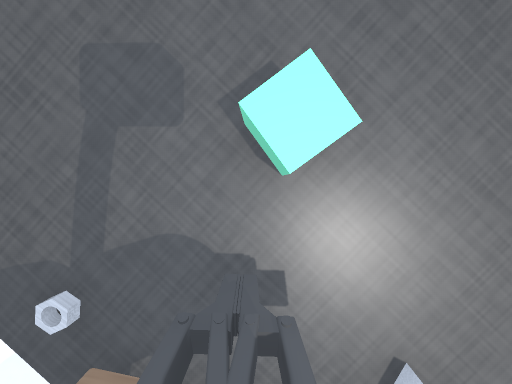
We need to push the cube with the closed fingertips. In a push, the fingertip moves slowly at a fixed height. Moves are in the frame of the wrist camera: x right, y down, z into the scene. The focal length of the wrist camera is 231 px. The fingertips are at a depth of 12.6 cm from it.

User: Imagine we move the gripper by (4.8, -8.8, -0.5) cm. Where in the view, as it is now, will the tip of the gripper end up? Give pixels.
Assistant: (331, 120)

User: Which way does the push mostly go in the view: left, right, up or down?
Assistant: up

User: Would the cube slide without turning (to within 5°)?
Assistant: No.

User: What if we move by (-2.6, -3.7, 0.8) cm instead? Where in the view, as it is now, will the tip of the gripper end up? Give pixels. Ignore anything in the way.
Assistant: (197, 215)

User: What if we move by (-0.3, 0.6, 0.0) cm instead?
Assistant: (235, 296)

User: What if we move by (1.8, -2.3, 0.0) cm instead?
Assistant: (273, 243)

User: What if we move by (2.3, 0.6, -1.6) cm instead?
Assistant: (287, 310)
